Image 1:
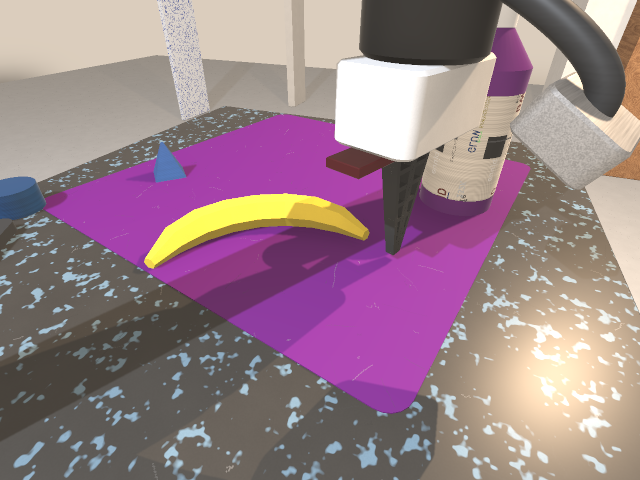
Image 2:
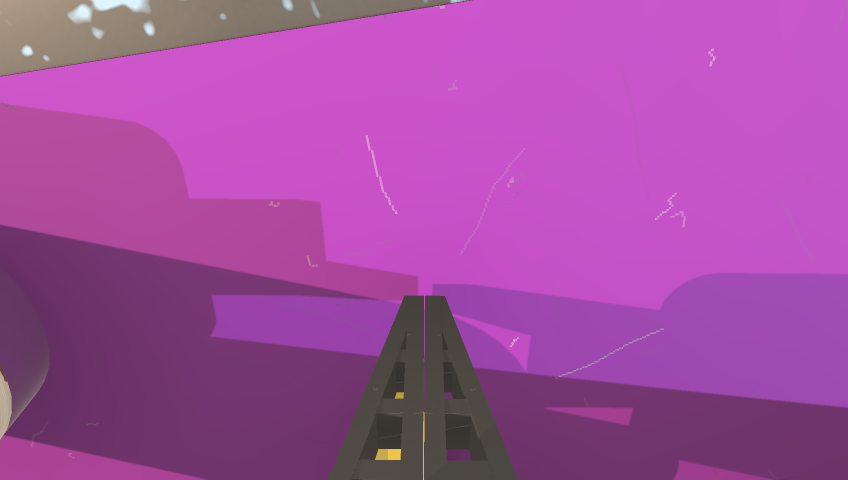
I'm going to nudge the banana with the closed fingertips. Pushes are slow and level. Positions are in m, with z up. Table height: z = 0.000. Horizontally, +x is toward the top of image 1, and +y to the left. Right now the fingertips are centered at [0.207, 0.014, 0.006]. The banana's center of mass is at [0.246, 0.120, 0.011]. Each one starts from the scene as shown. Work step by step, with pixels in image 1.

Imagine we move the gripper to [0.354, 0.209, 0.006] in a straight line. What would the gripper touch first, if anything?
Path of the gripper's tip: [392, 251] to [191, 170]
Height above the table: 0.006 m to 0.006 m
After 0.030 m, a finger hits the banana at [359, 234].
Answer: The banana

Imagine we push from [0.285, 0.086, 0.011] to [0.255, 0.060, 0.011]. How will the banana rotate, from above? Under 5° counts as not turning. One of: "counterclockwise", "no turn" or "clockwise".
Center of mass: [258, 218]
Path: [301, 196] to [330, 213]
Looking along the push, its line passes 0.051 m left of the center of mass.
Pushing on the left turns it clockwise.
Answer: clockwise

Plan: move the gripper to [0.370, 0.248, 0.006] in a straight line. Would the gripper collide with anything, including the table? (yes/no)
Path of the gripper's tip: [392, 251] to [160, 164]
Height above the table: 0.006 m to 0.006 m
After 0.033 m, a finger hits the banana at [355, 233].
Answer: yes
